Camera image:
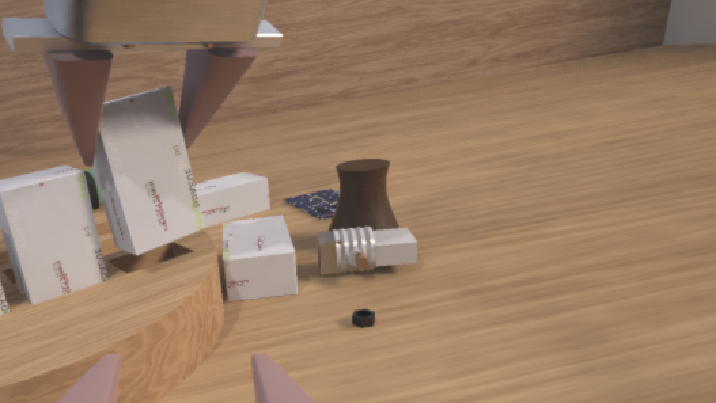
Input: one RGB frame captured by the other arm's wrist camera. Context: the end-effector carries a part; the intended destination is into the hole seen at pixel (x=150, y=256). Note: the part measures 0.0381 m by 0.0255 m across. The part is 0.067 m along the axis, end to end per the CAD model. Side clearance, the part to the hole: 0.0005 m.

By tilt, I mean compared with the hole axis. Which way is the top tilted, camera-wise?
Away from the camera.
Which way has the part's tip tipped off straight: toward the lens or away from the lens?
Toward the lens, by 3°.
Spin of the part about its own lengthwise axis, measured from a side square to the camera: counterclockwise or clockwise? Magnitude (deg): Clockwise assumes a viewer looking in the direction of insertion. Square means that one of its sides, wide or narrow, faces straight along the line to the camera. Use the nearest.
counterclockwise, 22 degrees
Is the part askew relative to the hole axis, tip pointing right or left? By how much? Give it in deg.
right, 5 degrees
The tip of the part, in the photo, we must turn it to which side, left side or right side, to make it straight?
left
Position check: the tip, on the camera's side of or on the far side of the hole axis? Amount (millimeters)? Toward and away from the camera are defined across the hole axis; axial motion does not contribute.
camera's side, 13.0 mm
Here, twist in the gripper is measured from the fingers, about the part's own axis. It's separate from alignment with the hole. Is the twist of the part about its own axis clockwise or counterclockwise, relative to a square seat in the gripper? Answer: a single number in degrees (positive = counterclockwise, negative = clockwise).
-1
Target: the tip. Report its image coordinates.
[160, 239]
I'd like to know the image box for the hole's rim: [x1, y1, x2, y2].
[106, 240, 194, 273]
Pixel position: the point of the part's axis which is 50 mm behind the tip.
[132, 137]
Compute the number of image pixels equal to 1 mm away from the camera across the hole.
0.6
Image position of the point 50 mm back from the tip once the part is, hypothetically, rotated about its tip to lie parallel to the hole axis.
[142, 135]
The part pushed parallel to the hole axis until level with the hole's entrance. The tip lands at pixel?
[164, 262]
